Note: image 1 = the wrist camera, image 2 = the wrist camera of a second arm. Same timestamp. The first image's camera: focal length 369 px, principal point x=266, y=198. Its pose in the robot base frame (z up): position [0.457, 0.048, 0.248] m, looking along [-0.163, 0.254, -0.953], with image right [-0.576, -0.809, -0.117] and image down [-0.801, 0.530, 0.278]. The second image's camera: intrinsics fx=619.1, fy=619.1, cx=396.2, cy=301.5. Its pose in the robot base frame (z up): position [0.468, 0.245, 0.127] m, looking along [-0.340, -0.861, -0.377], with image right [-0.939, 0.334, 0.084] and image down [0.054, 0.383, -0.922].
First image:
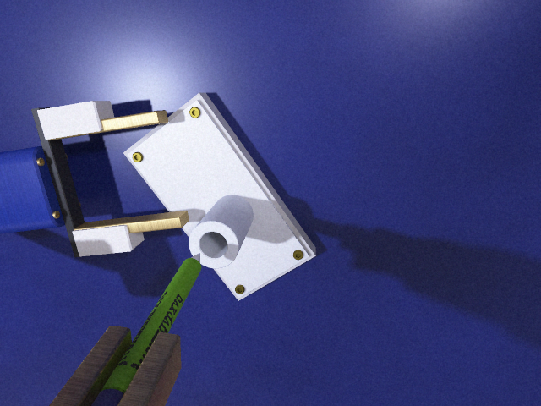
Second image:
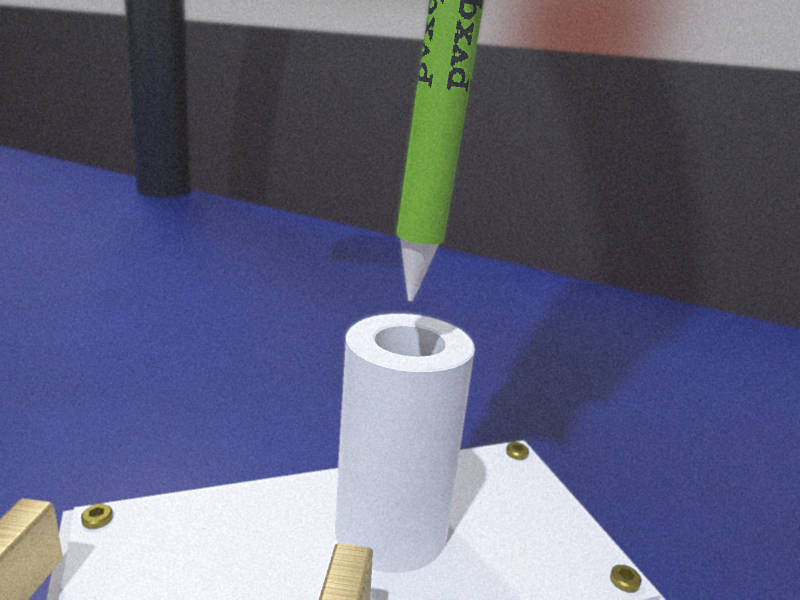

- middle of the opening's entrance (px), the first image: x=213, y=245
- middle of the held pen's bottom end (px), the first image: x=199, y=253
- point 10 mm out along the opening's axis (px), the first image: x=208, y=253
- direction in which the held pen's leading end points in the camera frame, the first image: [0.10, -0.32, 0.94]
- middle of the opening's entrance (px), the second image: x=410, y=339
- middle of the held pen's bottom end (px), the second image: x=410, y=300
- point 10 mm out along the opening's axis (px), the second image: x=414, y=295
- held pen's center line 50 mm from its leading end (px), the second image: x=451, y=31
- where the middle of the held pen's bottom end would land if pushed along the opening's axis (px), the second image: x=405, y=347
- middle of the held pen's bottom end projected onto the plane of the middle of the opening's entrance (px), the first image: x=205, y=245
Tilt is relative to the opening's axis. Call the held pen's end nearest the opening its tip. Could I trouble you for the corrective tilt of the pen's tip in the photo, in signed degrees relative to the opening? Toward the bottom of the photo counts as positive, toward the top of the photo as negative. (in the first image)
+3°
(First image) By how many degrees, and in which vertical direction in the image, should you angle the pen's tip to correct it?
3° down
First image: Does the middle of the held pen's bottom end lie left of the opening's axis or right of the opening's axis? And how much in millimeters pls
left, 4.5 mm
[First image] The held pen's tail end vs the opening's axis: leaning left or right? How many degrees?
right, 1°
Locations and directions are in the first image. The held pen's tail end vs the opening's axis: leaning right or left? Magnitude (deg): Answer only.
right, 1°
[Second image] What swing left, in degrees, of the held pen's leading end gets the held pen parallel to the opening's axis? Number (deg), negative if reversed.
-3
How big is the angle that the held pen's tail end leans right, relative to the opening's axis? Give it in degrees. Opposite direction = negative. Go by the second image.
+3
